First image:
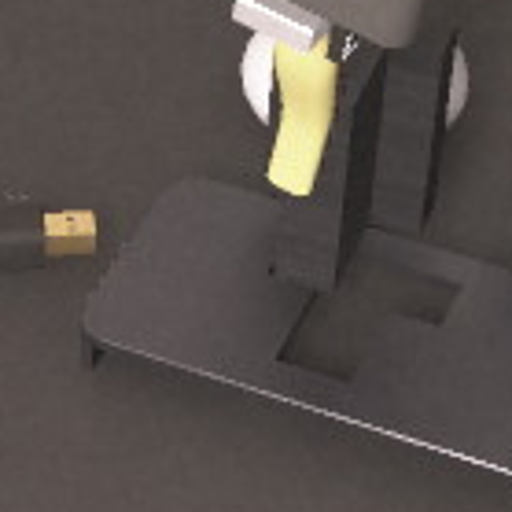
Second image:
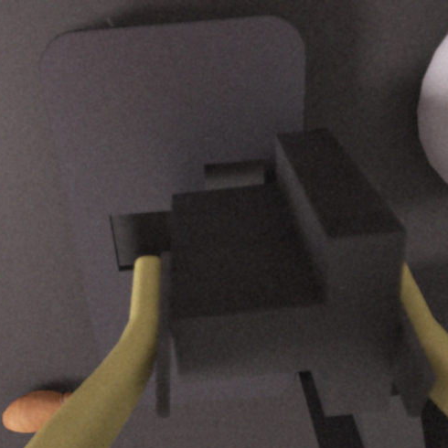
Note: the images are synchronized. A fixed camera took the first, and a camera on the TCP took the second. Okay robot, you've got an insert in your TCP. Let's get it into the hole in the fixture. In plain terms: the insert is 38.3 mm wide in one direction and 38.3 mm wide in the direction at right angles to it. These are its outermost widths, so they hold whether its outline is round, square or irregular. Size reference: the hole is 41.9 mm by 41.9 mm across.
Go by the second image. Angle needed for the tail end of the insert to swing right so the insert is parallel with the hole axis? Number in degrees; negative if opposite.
0
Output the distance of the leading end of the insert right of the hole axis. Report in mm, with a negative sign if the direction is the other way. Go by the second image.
16.9
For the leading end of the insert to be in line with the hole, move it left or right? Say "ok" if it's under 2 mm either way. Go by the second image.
Left
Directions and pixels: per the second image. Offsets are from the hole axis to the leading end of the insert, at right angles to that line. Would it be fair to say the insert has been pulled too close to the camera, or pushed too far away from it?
pulled
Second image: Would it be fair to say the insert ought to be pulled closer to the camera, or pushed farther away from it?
pushed
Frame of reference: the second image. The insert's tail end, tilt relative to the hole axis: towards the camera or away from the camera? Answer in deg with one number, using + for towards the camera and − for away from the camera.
0
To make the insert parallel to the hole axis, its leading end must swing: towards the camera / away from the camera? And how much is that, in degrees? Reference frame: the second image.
0°
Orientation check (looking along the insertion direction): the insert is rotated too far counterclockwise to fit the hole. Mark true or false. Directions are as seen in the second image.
True
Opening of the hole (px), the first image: (345, 313)
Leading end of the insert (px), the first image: (330, 233)
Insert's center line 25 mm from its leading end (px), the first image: (339, 148)
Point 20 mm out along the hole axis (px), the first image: (352, 246)
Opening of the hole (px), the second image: (189, 238)
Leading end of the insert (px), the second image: (250, 211)
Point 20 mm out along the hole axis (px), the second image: (191, 276)
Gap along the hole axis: 7.4 mm
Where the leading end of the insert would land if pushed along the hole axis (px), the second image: (247, 199)
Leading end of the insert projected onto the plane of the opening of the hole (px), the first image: (327, 257)
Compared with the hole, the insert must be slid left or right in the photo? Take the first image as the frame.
Right
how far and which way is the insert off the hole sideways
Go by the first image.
5.3 mm left
